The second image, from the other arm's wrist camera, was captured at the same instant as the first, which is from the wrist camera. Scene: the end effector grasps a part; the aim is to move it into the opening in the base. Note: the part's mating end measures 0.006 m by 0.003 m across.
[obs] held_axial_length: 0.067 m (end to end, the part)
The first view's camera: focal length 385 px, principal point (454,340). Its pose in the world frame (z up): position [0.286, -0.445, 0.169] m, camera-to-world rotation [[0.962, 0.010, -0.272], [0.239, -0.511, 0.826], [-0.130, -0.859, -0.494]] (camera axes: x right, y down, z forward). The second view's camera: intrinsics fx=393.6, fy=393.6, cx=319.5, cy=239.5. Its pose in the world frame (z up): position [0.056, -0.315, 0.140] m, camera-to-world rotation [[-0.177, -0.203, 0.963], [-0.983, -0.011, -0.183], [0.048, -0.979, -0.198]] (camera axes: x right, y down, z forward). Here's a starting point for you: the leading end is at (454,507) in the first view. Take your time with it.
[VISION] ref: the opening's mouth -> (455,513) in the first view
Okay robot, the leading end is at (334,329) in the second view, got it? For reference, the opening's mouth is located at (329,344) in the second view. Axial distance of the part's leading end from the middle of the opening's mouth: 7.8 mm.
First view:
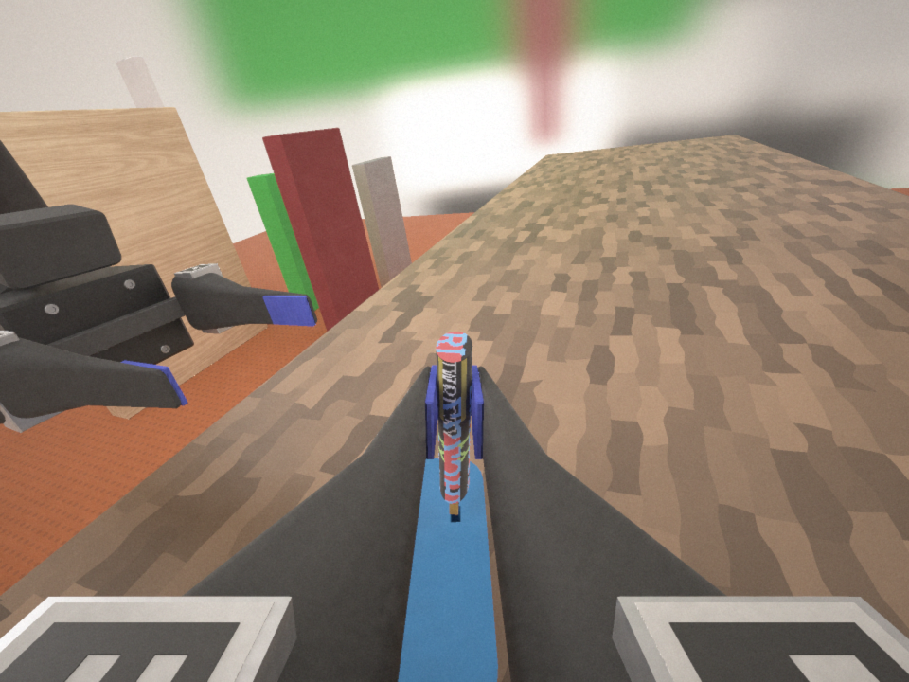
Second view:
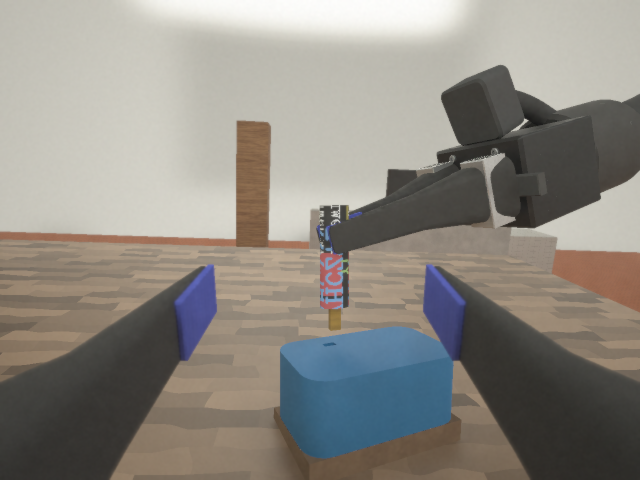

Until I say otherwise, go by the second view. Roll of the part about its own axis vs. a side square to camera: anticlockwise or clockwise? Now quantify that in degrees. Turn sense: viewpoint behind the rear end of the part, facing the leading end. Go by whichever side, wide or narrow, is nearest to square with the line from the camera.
Unclear from this view: somewhere between 14° clockwise and 28° anticlockwise. I'd look again from closer, or from another side.
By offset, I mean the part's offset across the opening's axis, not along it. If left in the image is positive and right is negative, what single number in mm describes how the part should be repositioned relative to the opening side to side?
+3 mm
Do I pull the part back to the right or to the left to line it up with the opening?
left
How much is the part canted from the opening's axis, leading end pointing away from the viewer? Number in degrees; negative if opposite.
-2
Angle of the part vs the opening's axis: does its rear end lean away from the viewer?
Yes
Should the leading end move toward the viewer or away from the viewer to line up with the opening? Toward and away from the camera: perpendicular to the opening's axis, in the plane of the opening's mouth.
Toward
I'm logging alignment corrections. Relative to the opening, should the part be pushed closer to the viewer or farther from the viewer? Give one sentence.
It should be pushed closer to the viewer.
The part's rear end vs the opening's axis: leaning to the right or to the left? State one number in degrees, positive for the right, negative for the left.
-1
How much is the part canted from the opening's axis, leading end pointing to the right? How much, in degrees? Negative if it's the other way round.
1
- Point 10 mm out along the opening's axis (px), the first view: (454,495)
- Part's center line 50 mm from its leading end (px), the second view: (334,237)
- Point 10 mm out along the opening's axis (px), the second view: (329,326)
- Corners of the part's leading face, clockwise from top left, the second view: (328,329), (338,328), (340,329), (330,330)
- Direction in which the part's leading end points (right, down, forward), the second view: [0.01, 1.00, 0.08]
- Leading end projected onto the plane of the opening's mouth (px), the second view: (334,343)
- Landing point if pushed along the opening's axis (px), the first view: (455,521)
